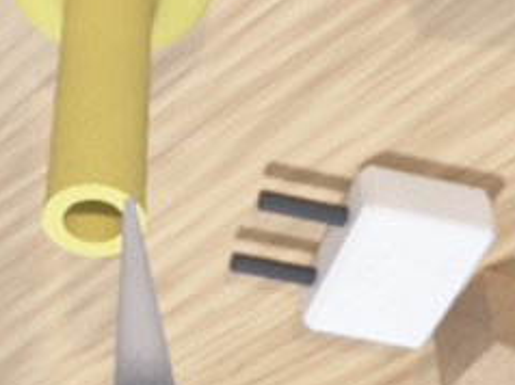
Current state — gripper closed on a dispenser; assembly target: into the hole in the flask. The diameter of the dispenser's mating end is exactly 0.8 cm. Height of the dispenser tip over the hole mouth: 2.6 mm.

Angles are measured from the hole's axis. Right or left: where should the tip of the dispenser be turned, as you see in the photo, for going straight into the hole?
right
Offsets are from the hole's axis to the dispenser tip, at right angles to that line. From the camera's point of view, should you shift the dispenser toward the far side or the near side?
The far side
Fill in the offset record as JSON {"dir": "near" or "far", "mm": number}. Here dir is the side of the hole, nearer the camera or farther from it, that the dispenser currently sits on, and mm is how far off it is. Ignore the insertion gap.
{"dir": "near", "mm": 6.9}
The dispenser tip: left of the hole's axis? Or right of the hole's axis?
Right
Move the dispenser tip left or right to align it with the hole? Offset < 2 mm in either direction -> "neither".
Left
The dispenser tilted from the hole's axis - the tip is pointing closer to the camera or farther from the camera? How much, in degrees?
Farther, 11 degrees
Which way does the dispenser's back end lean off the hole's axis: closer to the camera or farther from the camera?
Closer
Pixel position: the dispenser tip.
(129, 201)
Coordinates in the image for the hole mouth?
(94, 221)
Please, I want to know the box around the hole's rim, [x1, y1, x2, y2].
[61, 198, 126, 243]
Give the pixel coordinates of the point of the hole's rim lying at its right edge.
(126, 223)
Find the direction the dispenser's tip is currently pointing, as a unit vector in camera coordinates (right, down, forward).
[-0.09, -0.68, 0.73]
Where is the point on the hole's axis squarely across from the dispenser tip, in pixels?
(93, 235)
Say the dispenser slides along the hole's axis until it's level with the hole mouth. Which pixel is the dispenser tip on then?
(130, 187)
